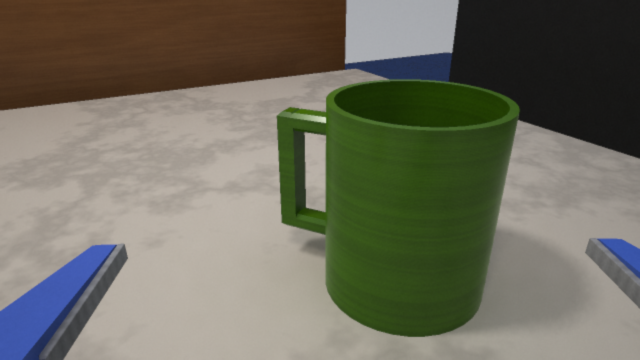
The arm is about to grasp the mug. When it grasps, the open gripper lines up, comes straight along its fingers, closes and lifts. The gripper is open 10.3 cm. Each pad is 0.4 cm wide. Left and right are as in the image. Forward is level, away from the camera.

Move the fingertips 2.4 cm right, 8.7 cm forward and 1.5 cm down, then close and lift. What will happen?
It's held firmly, and lifts cleanly.
